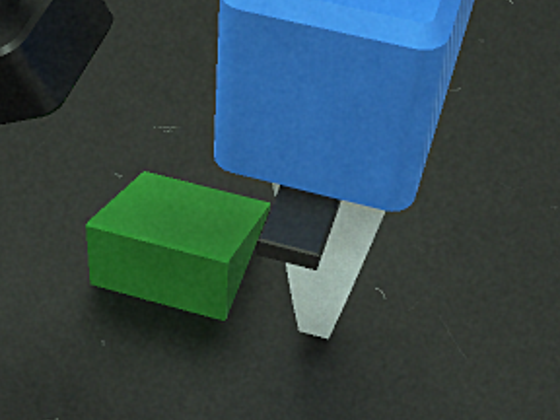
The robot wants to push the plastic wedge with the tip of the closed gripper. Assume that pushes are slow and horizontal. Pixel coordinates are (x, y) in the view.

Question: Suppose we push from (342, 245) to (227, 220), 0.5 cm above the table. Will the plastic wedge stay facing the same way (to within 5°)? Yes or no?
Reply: No
